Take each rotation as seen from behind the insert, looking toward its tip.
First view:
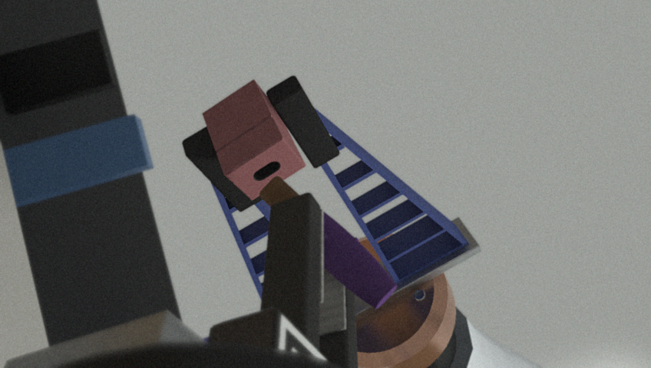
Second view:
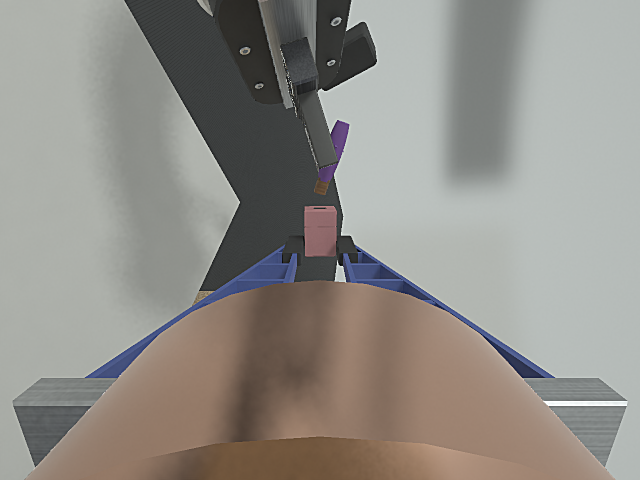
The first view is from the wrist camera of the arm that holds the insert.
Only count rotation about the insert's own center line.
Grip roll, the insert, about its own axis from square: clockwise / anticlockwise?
anticlockwise
